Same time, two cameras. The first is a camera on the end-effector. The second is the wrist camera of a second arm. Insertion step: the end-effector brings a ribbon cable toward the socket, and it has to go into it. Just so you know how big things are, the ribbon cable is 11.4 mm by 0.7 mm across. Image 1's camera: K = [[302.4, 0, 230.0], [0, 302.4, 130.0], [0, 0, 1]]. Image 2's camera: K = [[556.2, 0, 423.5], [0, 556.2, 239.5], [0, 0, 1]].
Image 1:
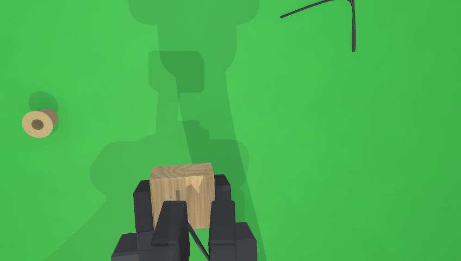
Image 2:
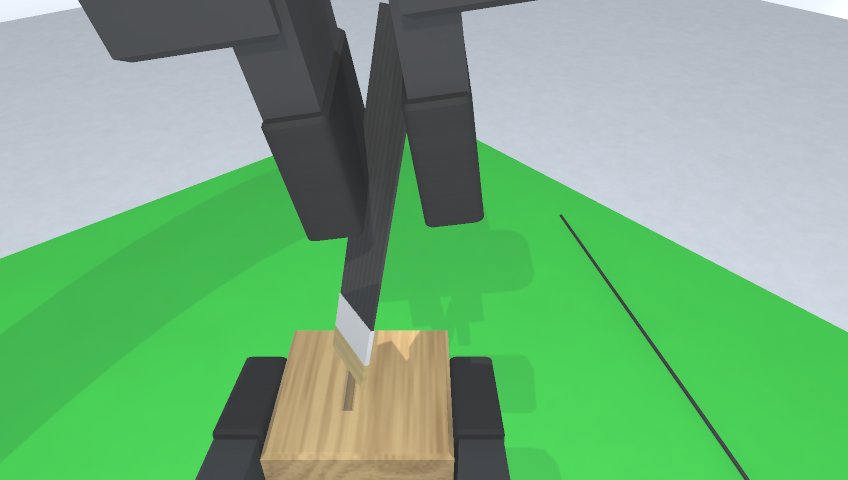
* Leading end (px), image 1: (177, 206)
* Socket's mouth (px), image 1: (178, 203)
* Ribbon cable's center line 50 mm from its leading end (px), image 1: (206, 255)
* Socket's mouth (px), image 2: (351, 378)
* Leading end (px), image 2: (348, 365)
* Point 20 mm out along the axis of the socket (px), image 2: (340, 282)
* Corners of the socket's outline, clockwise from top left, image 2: (351, 351), (359, 351), (351, 409), (342, 409)
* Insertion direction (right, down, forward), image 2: [0.00, 0.82, 0.57]
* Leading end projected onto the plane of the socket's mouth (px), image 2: (349, 378)
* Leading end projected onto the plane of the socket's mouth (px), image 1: (177, 203)

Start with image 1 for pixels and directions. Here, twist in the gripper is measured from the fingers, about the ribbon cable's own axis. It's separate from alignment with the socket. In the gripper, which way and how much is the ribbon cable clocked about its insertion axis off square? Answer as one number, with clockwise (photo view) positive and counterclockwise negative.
-33.1°

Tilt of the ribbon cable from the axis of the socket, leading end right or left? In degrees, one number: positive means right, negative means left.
-9.0

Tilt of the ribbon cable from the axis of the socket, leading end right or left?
Left

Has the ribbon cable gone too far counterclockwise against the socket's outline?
Yes

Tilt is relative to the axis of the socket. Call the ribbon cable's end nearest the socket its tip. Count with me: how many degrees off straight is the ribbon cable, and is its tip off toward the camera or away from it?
13.0 degrees, away from the camera.

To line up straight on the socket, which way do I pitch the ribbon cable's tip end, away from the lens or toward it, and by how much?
Toward the lens, 13.0°

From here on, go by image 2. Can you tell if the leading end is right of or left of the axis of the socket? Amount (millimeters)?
Left, 0.3 mm

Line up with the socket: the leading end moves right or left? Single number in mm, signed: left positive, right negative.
-0.3
